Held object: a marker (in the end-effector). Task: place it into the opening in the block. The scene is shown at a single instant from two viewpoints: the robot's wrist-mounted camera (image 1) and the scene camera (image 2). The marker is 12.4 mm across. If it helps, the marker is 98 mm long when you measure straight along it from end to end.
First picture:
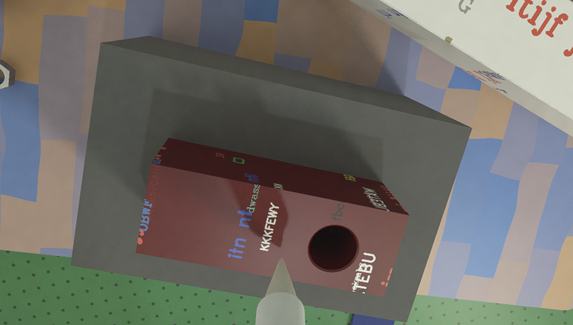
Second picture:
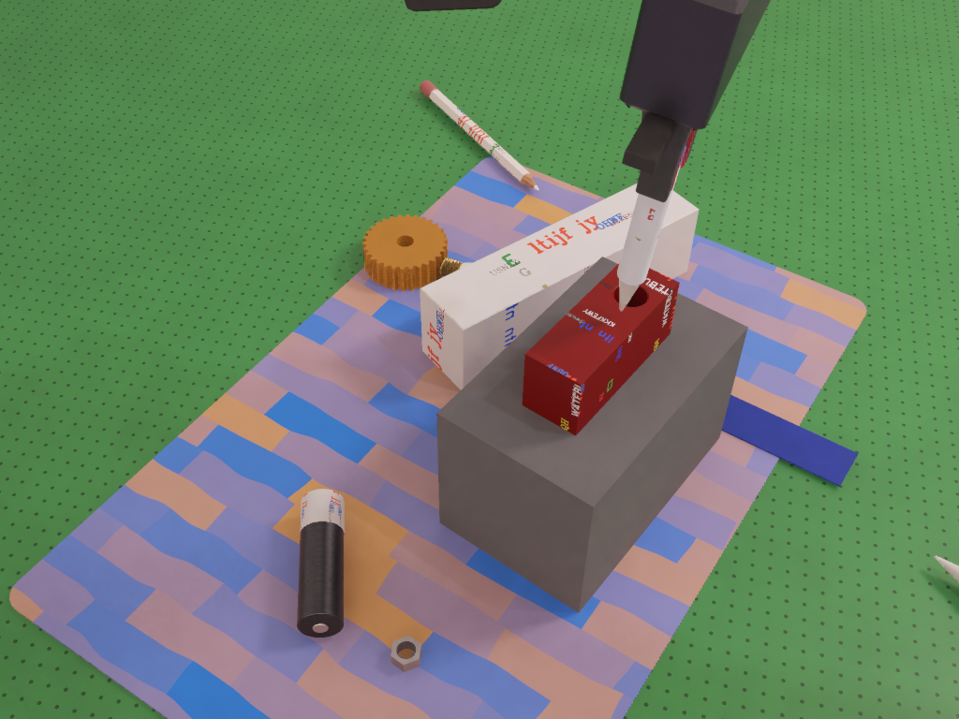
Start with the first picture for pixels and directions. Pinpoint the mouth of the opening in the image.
(333, 248)
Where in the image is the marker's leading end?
(281, 259)
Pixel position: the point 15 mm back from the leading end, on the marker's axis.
(280, 290)
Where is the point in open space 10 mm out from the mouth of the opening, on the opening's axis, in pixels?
(339, 263)
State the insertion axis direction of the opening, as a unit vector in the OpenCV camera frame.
[-0.07, -0.27, 0.96]
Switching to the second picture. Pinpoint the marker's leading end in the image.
(621, 310)
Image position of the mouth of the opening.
(630, 294)
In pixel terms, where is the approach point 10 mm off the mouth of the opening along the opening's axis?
(633, 278)
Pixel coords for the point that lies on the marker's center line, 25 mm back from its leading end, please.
(632, 272)
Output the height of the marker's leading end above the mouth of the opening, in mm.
5.0
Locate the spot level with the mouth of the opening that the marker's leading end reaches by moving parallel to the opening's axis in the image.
(620, 318)
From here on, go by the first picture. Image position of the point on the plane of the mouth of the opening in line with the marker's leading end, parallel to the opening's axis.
(280, 252)
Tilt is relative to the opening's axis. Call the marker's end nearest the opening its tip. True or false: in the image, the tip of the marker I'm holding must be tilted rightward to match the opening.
False
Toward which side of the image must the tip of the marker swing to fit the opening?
Left
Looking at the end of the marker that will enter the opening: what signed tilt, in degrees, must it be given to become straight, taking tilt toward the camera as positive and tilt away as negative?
-5°
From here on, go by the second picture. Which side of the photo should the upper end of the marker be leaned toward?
The left.
